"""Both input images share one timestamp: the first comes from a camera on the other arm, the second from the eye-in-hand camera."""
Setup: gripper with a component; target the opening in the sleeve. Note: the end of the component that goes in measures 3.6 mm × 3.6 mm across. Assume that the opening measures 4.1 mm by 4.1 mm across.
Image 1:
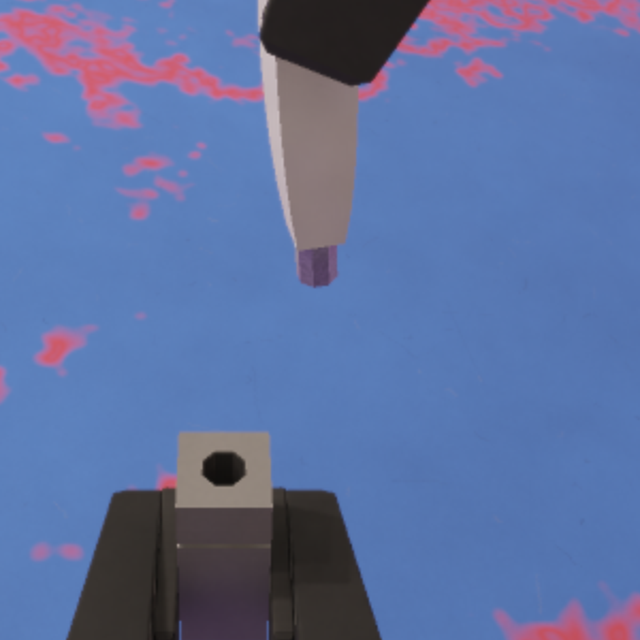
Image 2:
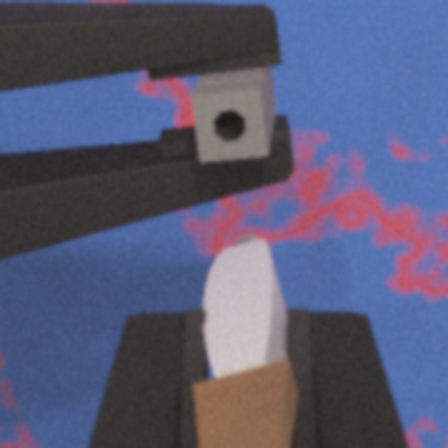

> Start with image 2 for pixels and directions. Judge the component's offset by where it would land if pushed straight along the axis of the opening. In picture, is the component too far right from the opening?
Yes
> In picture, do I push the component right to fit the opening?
No
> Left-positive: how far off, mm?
-6 mm
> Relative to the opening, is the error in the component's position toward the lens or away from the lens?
Away from the lens
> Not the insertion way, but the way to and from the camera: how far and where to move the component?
7 mm closer to the camera
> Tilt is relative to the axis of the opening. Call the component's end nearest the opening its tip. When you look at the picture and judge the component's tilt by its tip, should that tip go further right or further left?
The tip should go further right.
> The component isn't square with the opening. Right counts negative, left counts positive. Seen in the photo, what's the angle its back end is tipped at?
-2°
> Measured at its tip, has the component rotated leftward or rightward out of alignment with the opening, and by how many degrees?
Leftward, 2°
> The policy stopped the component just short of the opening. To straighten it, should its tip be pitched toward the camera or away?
Its tip should be pitched toward the camera.
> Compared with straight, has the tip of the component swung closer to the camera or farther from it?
farther
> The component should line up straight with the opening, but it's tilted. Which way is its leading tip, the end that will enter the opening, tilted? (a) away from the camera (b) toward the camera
a
